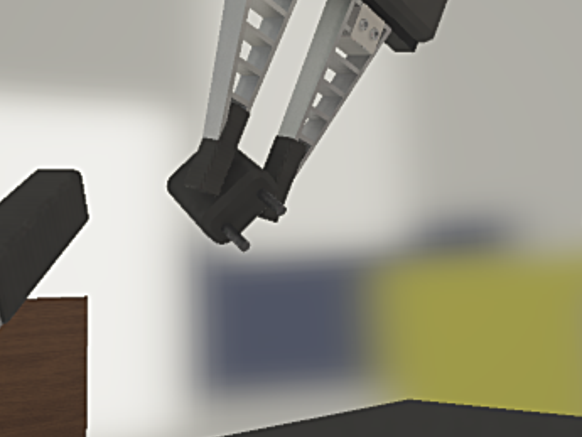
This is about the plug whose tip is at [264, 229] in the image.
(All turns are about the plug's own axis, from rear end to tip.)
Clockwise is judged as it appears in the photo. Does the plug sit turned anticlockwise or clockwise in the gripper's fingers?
Clockwise
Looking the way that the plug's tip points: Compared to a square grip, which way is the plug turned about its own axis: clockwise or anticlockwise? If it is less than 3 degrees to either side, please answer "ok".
Anticlockwise
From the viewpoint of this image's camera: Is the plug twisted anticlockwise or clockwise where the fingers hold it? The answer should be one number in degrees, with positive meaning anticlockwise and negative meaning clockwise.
-18
